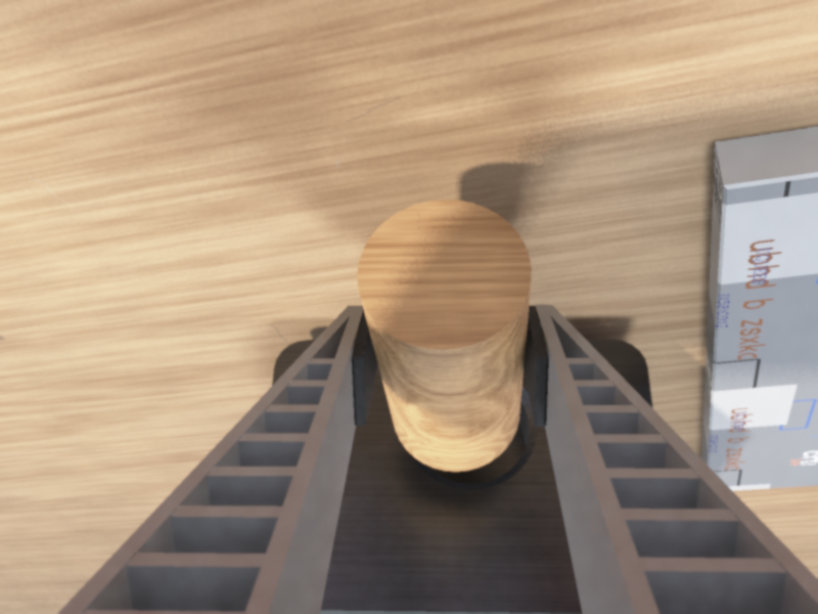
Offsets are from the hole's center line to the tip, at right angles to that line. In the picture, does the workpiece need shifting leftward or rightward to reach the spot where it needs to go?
It needs shifting rightward.
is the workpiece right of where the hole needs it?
no
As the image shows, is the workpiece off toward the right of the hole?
No
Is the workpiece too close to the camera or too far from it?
Too close
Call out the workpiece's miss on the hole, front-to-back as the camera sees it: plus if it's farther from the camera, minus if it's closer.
-4 mm
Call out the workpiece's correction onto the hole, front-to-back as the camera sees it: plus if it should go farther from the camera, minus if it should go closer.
+4 mm
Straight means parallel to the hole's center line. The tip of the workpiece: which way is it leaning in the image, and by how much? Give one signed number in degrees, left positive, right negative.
-2°
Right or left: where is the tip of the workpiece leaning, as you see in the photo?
right
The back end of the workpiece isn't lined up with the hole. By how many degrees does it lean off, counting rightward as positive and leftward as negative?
-2°
